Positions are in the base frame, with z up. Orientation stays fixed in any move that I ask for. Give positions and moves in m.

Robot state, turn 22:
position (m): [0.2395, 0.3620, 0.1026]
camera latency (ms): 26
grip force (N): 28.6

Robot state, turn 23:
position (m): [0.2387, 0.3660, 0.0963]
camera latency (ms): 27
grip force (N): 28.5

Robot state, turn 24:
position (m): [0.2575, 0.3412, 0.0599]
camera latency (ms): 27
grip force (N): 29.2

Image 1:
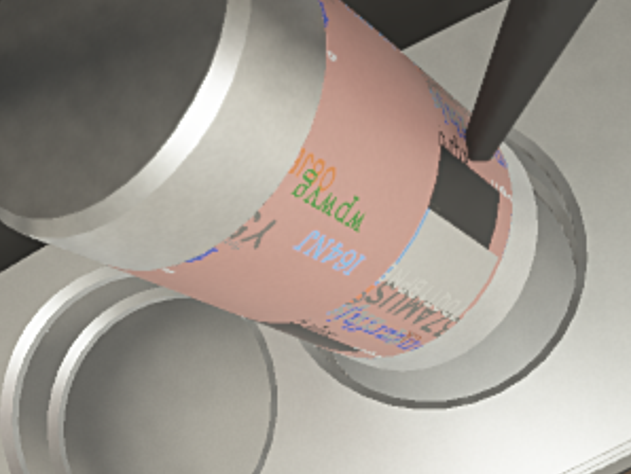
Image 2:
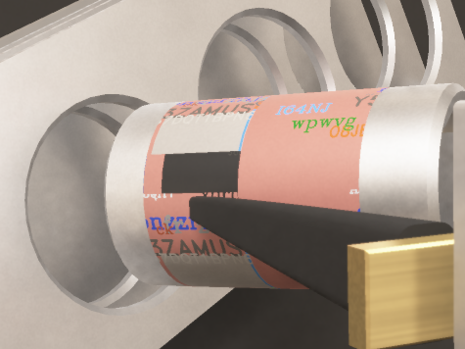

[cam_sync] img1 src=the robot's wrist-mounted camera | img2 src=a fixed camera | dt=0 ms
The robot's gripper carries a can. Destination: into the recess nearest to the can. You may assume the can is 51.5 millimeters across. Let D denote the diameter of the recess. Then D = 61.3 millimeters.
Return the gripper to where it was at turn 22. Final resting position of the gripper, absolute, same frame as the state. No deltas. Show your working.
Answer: Now at [0.2575, 0.3412, 0.0599]
Move by [-0.0180, 0.0208, 0.0427]
x: 0.2575 - 0.0180 = 0.2395
y: 0.3412 + 0.0208 = 0.3620
z: 0.0599 + 0.0427 = 0.1026
Final answer: [0.2395, 0.3620, 0.1026]
